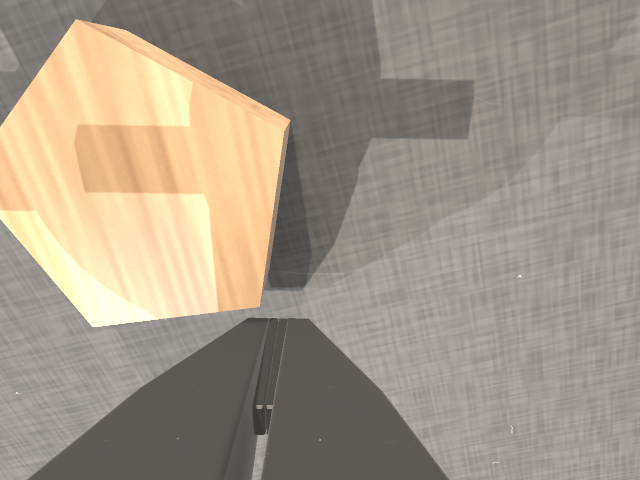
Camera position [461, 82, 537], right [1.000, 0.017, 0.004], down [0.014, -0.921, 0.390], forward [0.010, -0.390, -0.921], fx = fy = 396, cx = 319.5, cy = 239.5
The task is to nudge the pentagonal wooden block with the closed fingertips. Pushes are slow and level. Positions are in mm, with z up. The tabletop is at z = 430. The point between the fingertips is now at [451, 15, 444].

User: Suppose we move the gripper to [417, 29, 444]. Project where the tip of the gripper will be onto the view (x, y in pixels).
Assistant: [152, 284]

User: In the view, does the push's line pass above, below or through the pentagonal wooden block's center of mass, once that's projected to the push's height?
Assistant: Below it

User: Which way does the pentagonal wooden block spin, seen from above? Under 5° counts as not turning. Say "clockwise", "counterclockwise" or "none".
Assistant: clockwise
